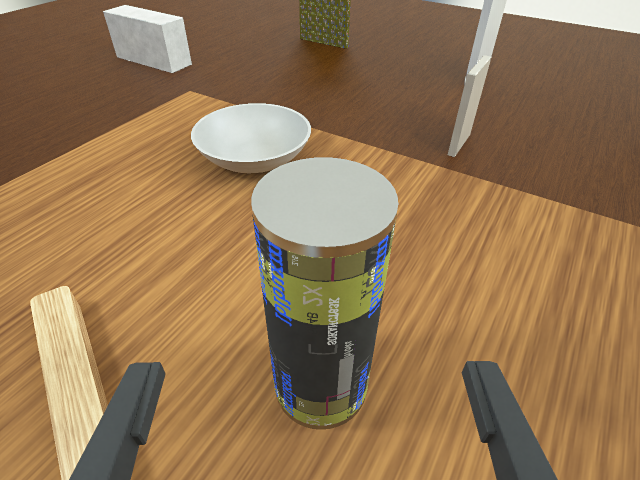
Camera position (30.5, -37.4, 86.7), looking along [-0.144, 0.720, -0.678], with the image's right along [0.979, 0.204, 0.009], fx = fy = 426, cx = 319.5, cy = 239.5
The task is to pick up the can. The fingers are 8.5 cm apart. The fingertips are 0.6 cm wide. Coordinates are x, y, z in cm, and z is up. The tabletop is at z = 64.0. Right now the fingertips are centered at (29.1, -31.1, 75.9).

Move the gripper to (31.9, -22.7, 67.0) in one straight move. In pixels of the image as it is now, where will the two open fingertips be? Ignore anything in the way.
(318, 329) and (470, 329)

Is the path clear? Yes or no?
No

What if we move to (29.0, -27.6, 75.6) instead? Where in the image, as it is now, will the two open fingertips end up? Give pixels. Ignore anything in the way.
(209, 283) and (454, 283)

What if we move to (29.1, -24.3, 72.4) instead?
(252, 277) and (439, 277)

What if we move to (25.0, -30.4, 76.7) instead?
(38, 305) and (327, 305)

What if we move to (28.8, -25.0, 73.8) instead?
(236, 265) and (439, 264)

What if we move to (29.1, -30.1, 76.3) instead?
(175, 329) and (465, 328)

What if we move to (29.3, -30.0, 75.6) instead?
(187, 341) and (466, 341)
